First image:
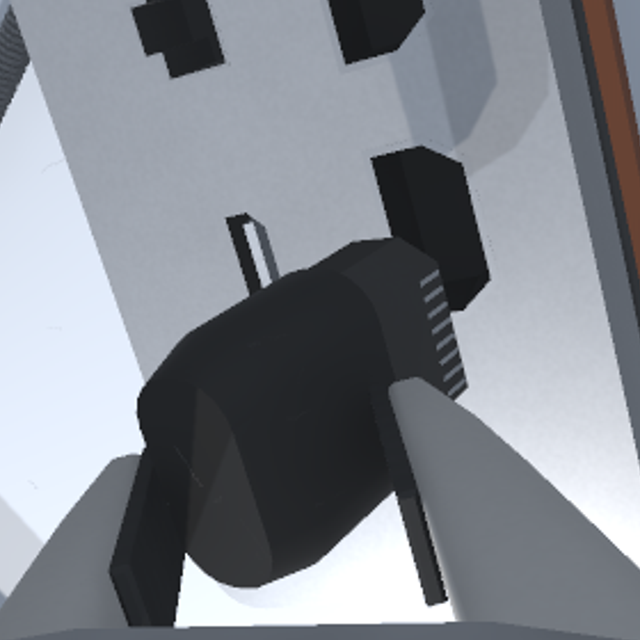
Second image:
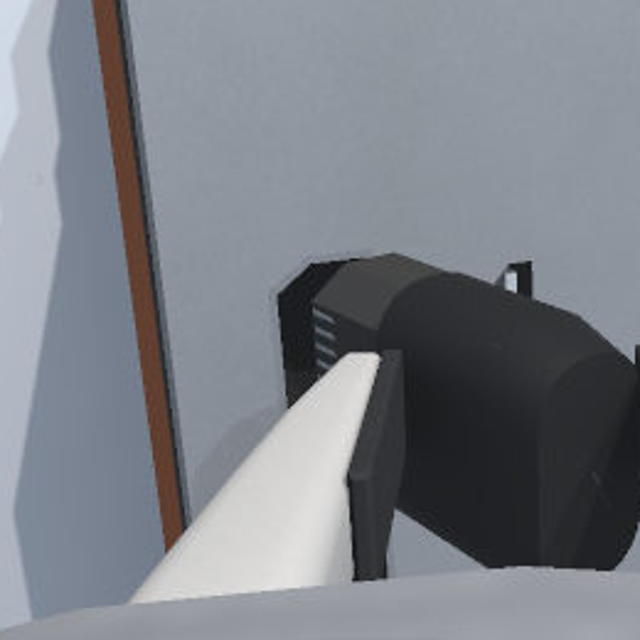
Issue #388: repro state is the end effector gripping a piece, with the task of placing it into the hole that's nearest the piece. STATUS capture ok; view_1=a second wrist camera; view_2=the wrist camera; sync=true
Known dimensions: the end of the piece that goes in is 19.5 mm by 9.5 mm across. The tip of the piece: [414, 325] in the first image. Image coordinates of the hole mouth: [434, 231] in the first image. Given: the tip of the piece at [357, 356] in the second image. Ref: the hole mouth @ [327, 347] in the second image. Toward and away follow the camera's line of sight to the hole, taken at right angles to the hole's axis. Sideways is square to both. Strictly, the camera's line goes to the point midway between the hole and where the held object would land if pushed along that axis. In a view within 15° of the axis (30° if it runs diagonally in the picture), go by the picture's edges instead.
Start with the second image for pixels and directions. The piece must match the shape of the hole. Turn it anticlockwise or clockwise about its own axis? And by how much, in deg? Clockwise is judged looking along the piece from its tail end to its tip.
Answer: anticlockwise, 1 degree

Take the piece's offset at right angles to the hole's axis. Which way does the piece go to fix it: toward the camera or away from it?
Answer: Away from the camera, 4.7 mm.

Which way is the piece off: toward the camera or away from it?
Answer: Toward the camera, 4.7 mm.

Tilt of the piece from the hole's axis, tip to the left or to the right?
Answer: left

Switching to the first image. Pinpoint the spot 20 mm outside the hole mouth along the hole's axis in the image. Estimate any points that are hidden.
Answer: [398, 286]

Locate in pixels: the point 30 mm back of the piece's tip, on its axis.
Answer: [232, 464]

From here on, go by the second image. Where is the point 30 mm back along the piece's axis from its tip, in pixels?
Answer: [559, 457]

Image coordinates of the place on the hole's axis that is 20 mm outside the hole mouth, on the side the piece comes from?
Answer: [365, 415]

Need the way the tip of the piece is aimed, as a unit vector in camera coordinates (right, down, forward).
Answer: [-0.63, -0.21, 0.74]

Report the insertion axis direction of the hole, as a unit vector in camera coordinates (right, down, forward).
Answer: [-0.33, -0.27, 0.90]

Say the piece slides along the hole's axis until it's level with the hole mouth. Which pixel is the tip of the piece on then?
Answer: [325, 304]

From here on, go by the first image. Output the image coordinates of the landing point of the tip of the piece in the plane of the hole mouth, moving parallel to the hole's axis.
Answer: [443, 273]
